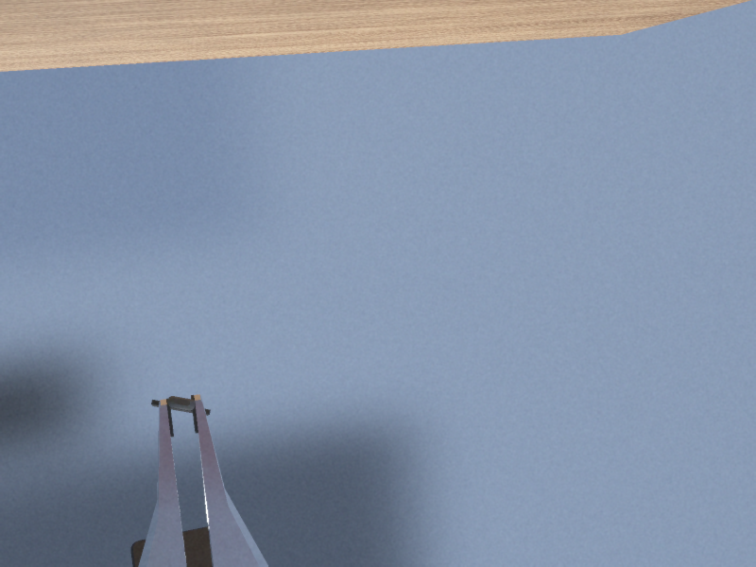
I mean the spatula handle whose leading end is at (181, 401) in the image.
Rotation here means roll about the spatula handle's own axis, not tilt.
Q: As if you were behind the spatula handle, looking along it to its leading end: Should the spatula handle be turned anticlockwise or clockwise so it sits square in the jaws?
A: clockwise
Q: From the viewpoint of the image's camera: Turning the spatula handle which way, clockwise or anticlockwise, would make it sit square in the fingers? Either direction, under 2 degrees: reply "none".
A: anticlockwise
